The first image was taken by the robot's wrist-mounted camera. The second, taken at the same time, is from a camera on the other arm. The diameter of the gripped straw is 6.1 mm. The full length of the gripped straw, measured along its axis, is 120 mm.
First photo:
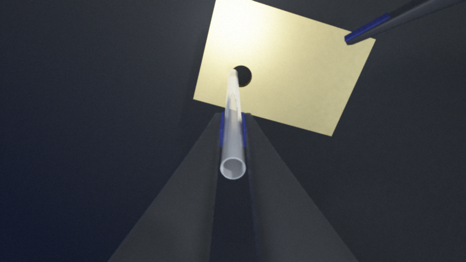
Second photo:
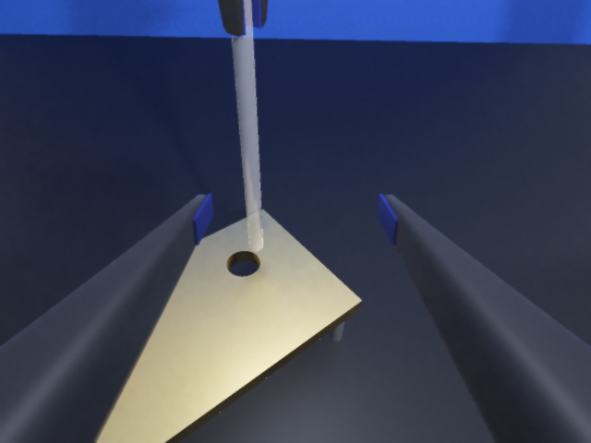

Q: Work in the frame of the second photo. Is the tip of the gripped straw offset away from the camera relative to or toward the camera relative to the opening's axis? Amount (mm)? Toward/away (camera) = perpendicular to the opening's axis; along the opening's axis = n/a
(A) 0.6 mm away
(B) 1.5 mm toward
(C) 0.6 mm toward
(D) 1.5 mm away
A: D

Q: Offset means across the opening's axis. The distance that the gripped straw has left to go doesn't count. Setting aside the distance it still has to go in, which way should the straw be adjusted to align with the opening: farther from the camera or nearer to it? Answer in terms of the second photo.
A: Nearer

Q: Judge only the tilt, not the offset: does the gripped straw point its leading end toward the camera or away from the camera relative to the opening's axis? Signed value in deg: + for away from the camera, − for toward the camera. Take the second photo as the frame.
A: 0.3

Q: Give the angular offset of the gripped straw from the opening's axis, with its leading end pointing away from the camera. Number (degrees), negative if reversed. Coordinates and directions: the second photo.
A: 0.3

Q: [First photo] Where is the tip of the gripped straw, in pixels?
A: x=233, y=73

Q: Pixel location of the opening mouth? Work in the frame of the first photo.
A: x=240, y=76

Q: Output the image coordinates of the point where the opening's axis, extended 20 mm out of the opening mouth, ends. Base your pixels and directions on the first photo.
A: x=241, y=82

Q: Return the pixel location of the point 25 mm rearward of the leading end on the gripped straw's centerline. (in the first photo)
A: x=233, y=82

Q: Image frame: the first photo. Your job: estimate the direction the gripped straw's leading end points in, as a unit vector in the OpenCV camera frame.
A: [0.00, -0.38, 0.92]

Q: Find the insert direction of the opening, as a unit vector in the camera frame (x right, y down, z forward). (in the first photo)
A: [0.01, -0.38, 0.92]

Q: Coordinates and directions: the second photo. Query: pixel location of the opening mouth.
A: x=243, y=263

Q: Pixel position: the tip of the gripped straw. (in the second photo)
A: x=256, y=246

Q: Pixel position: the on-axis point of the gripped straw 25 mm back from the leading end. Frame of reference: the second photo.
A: x=253, y=203

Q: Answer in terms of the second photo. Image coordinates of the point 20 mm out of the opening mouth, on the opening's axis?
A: x=240, y=231

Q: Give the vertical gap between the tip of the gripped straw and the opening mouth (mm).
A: 9.0

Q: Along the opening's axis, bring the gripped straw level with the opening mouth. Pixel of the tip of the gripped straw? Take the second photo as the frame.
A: x=257, y=259

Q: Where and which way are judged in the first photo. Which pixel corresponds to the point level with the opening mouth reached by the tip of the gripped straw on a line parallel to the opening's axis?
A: x=233, y=71
